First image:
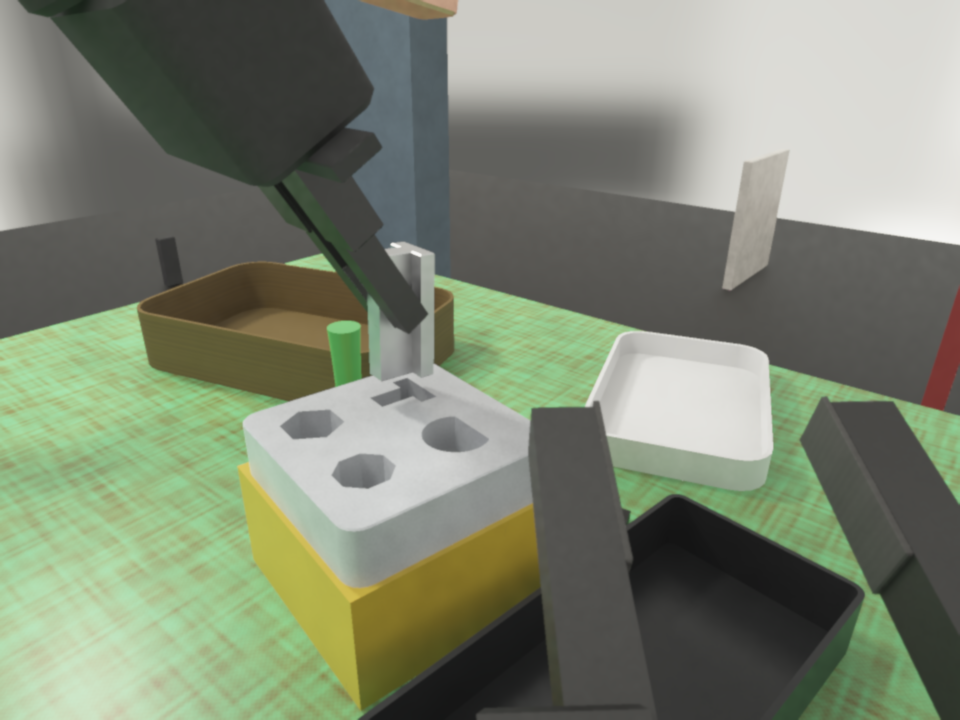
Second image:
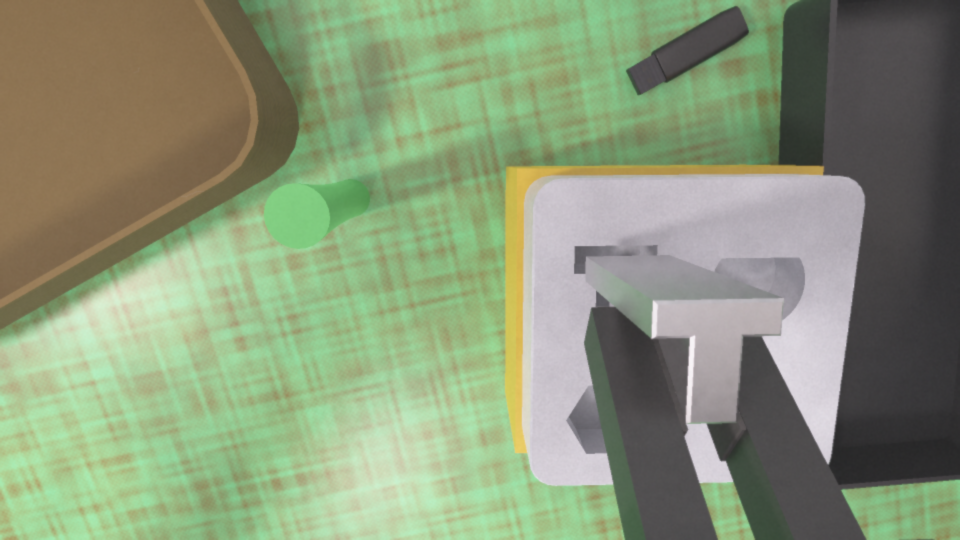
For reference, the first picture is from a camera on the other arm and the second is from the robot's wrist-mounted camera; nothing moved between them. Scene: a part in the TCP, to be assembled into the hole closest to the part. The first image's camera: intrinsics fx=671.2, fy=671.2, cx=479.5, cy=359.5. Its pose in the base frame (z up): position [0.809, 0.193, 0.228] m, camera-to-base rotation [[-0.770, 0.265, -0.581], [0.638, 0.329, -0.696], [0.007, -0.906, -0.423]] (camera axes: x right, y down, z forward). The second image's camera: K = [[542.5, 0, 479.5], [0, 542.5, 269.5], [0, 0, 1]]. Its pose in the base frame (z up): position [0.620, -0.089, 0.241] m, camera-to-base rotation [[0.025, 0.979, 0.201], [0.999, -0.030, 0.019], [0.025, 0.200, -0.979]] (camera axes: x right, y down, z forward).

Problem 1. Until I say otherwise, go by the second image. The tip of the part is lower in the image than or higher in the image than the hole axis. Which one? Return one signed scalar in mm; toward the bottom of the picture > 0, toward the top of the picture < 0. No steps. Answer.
0.2
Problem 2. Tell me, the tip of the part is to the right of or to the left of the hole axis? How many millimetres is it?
0.1 mm right
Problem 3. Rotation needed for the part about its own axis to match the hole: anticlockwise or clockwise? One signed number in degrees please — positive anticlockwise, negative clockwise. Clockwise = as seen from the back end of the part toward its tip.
0
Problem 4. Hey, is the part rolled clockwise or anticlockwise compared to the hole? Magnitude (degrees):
0°
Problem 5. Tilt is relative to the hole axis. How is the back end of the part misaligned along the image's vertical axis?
Tilted up
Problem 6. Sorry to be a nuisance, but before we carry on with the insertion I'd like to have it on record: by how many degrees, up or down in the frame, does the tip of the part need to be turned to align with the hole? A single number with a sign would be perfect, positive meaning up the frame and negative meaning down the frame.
+2°
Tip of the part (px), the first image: (397, 372)
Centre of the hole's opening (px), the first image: (399, 394)
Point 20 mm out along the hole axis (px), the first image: (397, 355)
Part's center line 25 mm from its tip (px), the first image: (397, 321)
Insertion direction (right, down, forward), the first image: [-0.01, 0.91, 0.42]
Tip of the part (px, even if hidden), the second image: (625, 296)
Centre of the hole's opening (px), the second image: (614, 286)
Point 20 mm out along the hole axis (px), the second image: (634, 303)
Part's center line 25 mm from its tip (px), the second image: (655, 318)
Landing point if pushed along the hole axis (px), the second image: (614, 287)
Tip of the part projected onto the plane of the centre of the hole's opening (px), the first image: (398, 394)
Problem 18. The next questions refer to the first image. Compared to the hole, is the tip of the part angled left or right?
Left.
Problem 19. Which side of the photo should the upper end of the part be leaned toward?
The left.
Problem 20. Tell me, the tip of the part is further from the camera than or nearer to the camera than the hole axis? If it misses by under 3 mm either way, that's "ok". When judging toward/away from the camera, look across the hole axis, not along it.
ok
